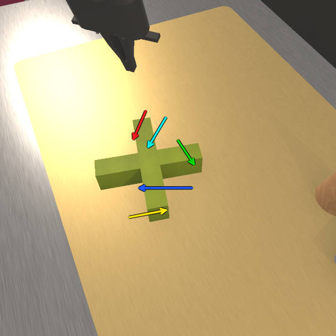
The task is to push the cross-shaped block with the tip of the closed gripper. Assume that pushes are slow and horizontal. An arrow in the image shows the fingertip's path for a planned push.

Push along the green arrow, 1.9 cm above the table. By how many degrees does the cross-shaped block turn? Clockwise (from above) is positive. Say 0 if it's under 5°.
24
